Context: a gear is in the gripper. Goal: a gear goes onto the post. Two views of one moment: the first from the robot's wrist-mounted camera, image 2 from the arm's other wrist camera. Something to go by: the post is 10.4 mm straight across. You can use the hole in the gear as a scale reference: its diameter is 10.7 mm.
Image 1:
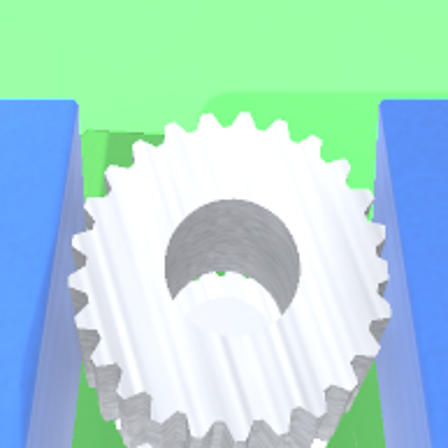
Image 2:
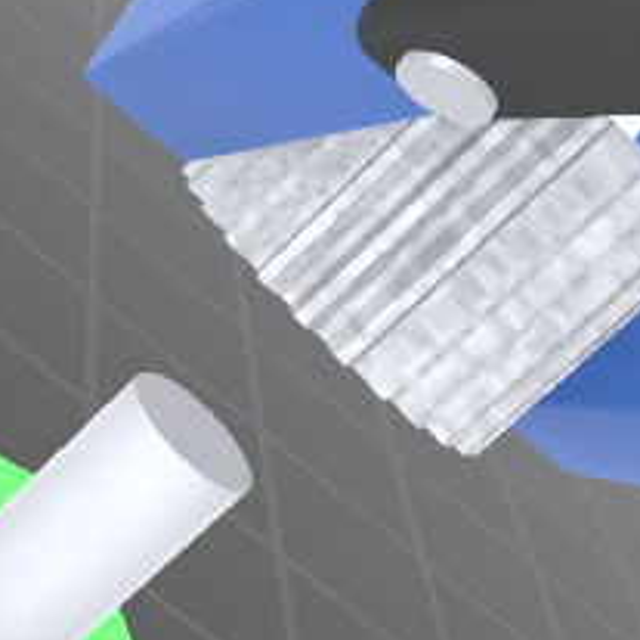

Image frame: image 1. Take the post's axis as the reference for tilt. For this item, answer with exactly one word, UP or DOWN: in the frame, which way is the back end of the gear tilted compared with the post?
UP
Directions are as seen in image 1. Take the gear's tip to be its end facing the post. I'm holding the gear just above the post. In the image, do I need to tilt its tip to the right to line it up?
Yes
